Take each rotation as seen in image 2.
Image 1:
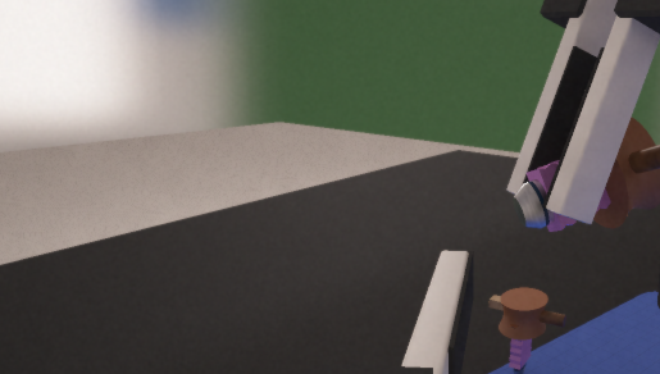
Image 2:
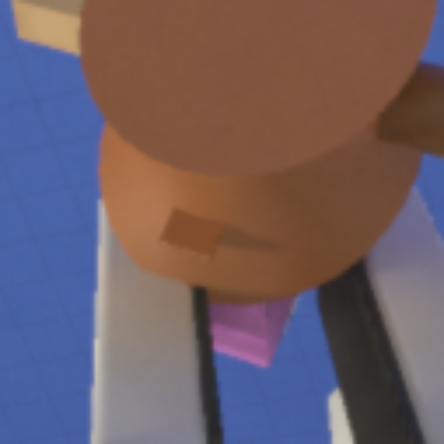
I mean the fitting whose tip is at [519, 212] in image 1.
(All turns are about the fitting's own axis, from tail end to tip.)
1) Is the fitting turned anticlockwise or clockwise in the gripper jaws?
Clockwise

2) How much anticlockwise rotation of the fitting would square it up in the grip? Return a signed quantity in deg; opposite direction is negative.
+22
